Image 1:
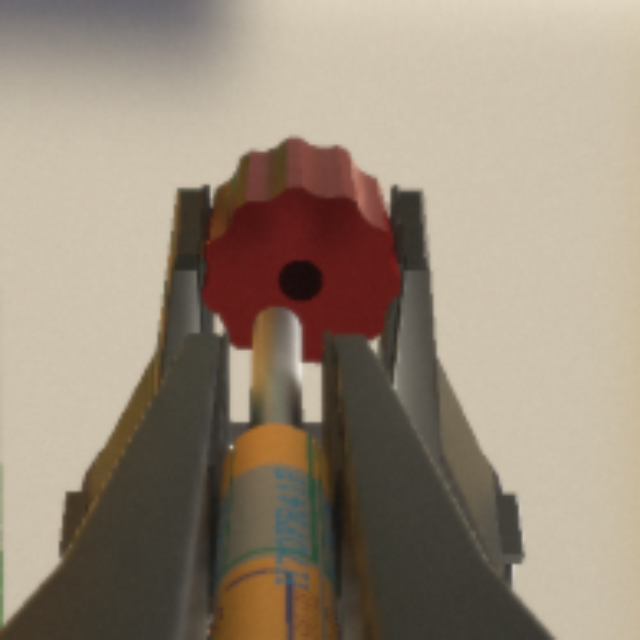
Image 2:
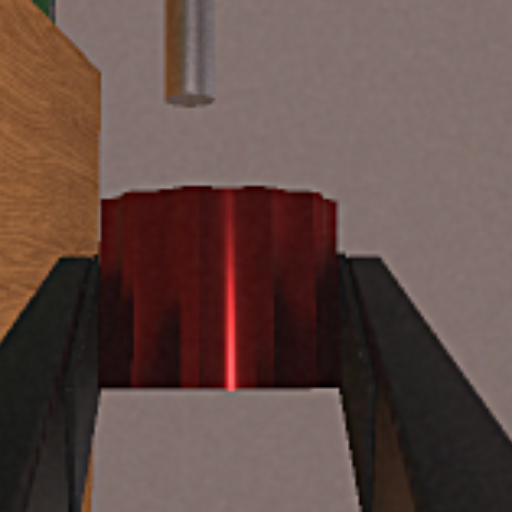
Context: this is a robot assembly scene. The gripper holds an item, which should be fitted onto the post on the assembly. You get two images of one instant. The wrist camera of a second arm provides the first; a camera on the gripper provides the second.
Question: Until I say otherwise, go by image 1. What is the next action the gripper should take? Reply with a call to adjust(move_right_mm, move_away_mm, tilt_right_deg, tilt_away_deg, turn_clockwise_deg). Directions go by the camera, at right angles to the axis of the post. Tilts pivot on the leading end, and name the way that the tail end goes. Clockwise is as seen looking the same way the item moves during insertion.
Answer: adjust(-3.7, 1.7, 0, 2, 0)
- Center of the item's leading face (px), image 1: (300, 280)
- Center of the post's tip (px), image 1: (276, 328)
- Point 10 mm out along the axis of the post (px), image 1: (276, 300)
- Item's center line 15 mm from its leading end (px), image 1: (299, 242)
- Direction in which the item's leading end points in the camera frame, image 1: [0.00, 0.34, -0.94]
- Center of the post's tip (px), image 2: (189, 100)
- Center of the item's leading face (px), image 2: (218, 203)
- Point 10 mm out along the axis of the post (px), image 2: (189, 175)
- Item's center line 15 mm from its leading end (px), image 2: (218, 321)
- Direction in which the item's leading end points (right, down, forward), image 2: [-0.01, -0.97, 0.24]
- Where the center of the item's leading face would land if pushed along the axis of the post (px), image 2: (217, 103)
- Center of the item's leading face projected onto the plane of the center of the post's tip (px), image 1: (302, 316)
